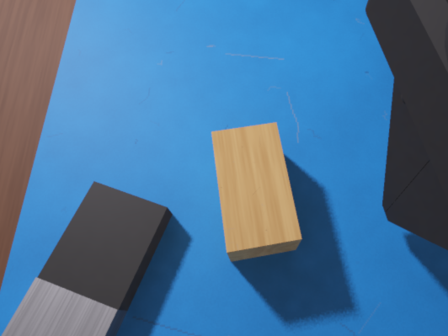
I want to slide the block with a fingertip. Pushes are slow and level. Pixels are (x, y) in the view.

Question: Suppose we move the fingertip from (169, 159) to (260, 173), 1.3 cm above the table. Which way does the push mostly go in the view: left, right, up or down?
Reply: right

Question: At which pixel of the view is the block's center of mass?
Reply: (253, 191)

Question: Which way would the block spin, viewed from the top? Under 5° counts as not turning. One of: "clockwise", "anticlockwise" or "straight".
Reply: clockwise
